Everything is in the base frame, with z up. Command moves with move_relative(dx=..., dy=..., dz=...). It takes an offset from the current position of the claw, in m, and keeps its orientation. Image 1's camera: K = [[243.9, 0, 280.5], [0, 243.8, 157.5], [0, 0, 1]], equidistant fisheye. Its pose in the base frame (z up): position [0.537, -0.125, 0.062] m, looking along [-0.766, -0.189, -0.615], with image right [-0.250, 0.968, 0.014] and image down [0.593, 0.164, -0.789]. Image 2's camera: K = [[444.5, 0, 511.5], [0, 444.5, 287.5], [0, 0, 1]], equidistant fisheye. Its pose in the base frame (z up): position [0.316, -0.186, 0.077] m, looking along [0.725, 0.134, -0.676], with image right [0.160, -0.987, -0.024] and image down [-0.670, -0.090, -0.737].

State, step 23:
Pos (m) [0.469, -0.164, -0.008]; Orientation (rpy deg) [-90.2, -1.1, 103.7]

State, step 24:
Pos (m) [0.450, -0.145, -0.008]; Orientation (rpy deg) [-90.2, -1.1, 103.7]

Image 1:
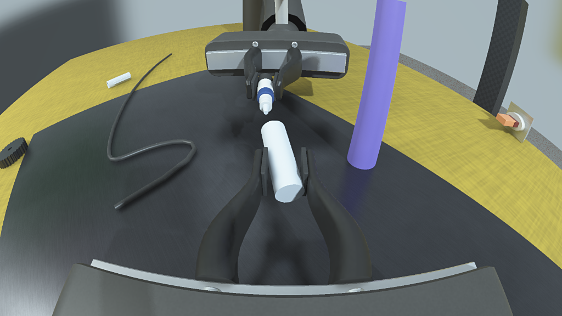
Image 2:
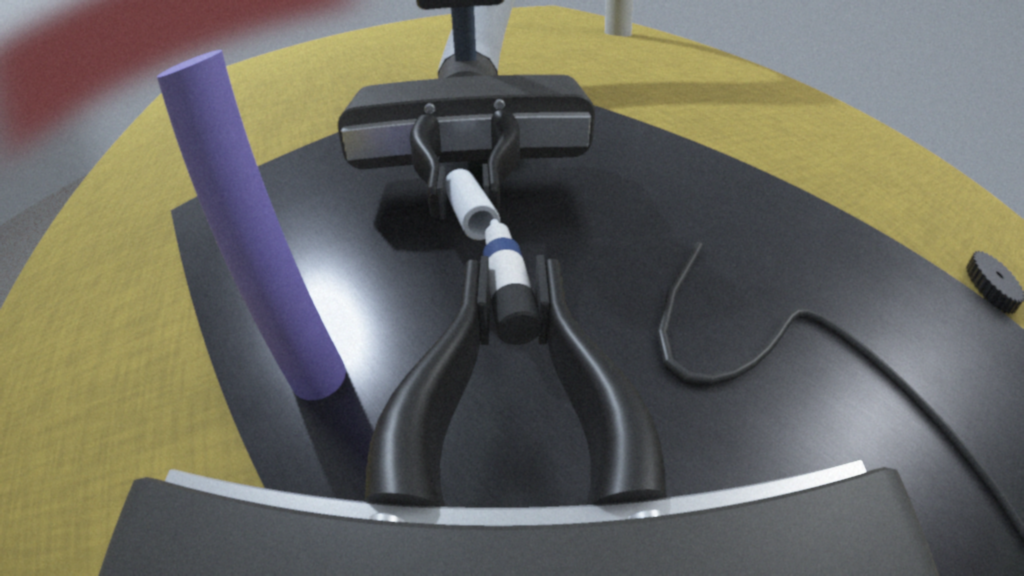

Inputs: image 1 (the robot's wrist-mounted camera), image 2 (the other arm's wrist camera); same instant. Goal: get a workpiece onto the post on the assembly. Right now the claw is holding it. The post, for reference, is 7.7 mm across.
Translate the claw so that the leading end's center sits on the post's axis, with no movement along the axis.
move_relative(dx=0.001, dy=-0.003, dz=0.005)
